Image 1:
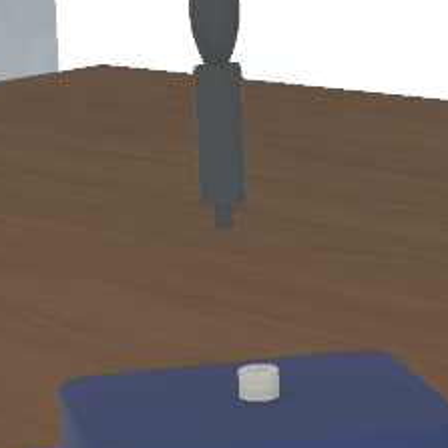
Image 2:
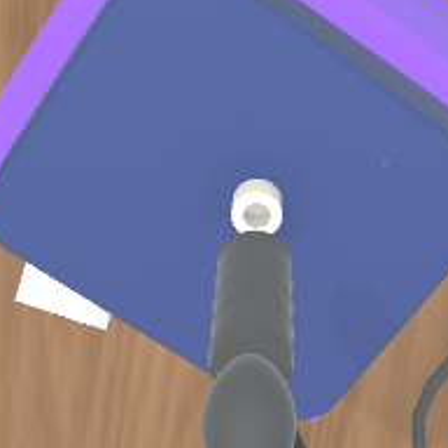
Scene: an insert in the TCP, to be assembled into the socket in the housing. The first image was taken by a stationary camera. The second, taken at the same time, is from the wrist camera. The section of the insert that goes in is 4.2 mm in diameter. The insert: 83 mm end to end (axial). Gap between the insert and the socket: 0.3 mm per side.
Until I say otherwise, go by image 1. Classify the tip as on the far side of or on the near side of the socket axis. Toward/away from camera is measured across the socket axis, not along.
Far side
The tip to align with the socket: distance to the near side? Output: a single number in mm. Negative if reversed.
6.0
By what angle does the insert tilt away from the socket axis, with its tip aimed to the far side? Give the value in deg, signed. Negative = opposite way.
-0.3
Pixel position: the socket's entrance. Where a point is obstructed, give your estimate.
(258, 369)
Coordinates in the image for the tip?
(224, 226)
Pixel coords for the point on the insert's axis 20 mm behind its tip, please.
(219, 132)
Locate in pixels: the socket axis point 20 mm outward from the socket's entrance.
(255, 277)
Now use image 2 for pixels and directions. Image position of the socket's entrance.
(256, 215)
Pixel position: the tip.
(255, 246)
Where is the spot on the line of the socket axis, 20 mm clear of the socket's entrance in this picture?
(254, 269)
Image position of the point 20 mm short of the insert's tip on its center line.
(252, 313)
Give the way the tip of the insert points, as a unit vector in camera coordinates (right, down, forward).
[0.00, -0.45, 0.90]
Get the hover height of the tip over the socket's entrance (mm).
29.9
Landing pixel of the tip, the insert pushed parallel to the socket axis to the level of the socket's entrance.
(258, 167)
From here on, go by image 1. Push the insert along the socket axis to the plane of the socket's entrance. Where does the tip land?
(228, 363)
